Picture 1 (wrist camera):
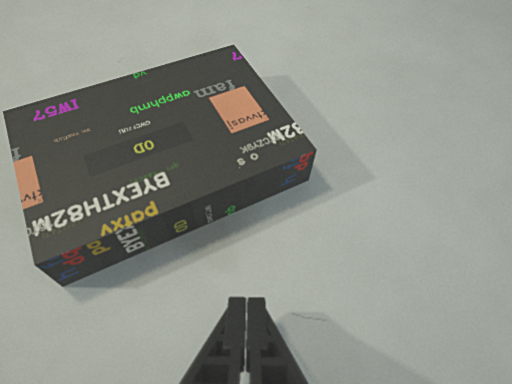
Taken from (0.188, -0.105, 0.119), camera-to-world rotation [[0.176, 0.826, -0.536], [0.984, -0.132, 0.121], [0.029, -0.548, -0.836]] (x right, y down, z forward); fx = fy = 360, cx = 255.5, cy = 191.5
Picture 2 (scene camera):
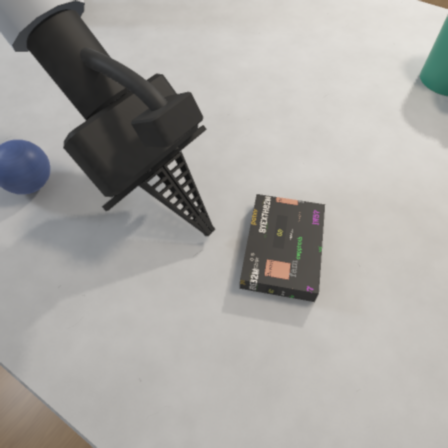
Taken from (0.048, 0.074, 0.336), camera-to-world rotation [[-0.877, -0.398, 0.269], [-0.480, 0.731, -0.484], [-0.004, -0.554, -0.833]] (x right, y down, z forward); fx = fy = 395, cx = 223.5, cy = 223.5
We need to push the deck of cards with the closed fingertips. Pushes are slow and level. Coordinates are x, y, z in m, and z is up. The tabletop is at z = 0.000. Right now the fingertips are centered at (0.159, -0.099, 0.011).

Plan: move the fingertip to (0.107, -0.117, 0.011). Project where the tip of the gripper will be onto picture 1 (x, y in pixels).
(177, 175)

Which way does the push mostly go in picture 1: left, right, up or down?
up

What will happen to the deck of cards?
It slides along with almost no turn.
